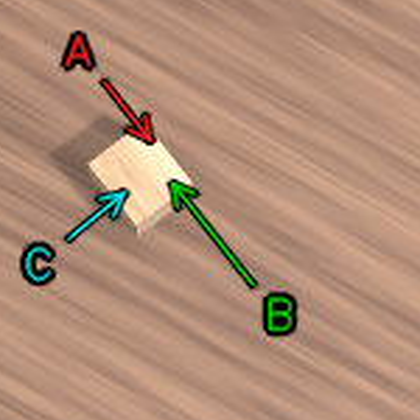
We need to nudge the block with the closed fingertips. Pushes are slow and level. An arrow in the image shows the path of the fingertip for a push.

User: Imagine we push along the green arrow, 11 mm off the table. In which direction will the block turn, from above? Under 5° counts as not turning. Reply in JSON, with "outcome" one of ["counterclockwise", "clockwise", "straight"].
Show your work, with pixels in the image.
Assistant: The push goes from (253, 285) to (172, 183).
In the image, it goes mostly up.
The center of mass is at (140, 179).
The push's line passes right of the center of mass.
Pushing up, right of the center of mass, turns it counterclockwise.
Answer: {"outcome": "counterclockwise"}
